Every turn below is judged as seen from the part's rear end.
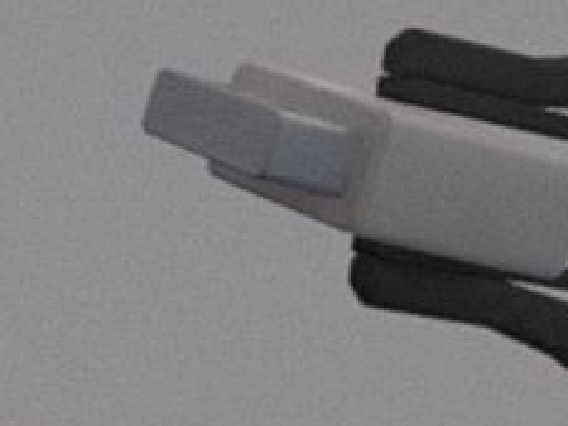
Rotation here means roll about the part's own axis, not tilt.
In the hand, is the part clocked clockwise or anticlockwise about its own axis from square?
anticlockwise
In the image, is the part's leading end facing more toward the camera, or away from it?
toward
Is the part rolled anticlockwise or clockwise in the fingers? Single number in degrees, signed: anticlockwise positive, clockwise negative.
10
